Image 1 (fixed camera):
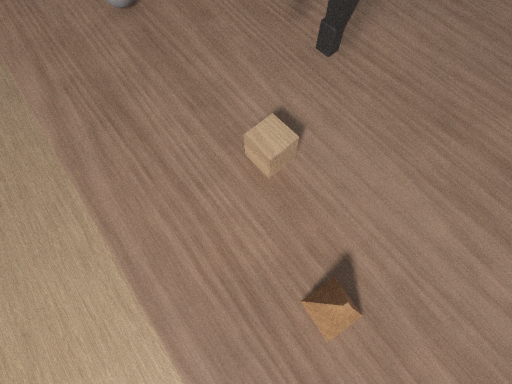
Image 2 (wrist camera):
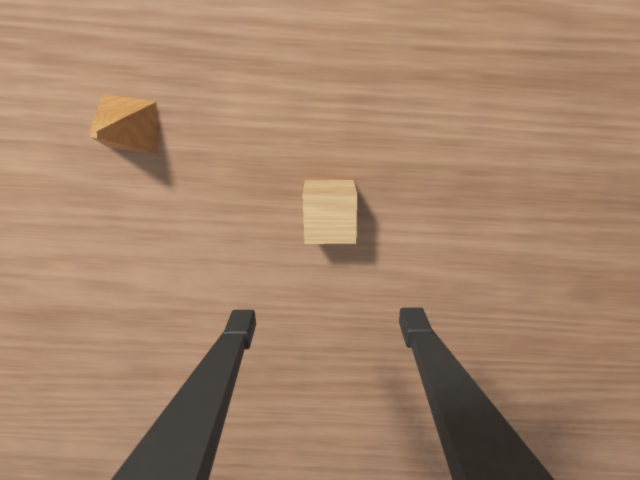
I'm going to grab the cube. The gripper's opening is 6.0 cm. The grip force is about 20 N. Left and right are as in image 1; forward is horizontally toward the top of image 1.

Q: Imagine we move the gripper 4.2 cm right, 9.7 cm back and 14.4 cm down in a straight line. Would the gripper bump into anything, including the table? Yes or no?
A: No
